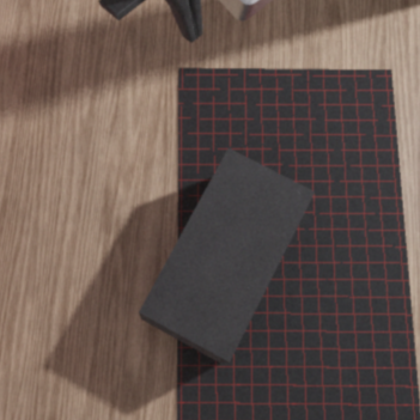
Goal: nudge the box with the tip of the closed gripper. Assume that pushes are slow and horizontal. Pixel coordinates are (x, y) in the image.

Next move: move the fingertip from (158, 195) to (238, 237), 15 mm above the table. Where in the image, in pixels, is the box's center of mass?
(224, 258)

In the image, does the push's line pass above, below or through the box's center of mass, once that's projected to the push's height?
Above it

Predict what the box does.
It slides, and turns clockwise by about 25° (seen from above).
